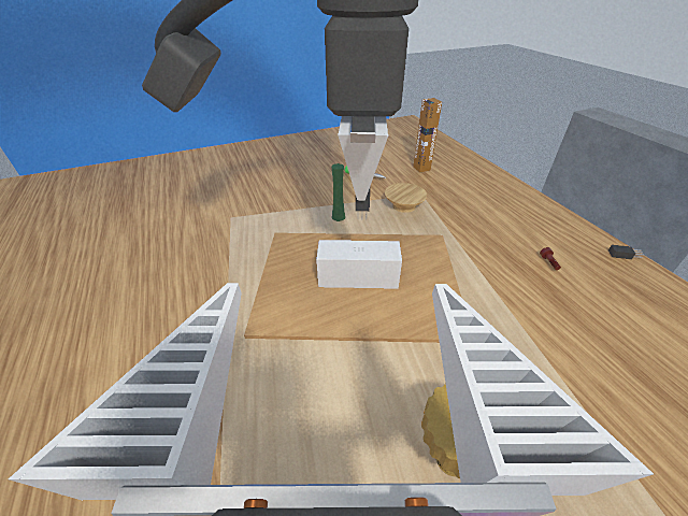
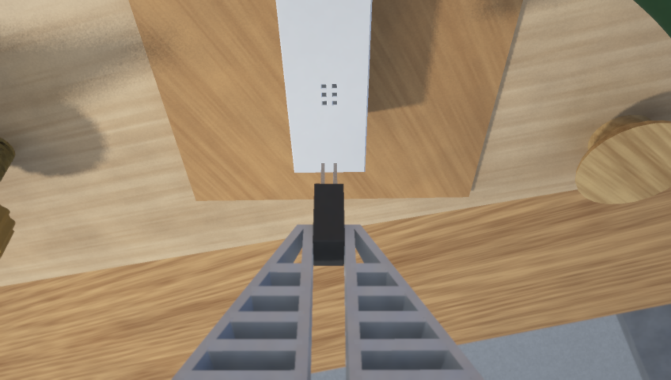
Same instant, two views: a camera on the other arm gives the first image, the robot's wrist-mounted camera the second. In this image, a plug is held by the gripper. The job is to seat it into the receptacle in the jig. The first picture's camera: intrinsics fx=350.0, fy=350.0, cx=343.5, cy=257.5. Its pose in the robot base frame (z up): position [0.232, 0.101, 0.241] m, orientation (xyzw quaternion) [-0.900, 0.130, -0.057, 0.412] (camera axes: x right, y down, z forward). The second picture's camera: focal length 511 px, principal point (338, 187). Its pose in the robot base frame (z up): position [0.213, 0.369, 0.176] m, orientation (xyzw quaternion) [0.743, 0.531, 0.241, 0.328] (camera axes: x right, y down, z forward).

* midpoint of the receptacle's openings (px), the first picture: (358, 249)
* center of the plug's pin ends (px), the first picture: (362, 218)
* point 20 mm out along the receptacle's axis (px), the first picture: (359, 231)
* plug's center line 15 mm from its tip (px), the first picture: (362, 202)
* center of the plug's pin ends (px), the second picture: (329, 172)
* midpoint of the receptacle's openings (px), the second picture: (329, 94)
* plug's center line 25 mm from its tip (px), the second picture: (328, 242)
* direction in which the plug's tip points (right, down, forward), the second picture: [-0.01, -0.74, 0.67]
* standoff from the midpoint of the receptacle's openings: 34.0 mm
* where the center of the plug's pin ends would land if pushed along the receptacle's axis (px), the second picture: (329, 99)
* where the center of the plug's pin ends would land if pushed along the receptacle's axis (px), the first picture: (360, 249)

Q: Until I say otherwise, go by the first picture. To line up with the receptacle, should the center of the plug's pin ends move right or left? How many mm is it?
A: left, 1.9 mm

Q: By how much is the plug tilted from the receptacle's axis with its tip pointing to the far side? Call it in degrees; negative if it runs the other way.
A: 0

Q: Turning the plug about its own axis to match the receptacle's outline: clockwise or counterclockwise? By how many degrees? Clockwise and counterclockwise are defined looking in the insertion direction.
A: counterclockwise, 2 deg

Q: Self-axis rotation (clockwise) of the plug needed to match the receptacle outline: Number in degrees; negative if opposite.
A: -2
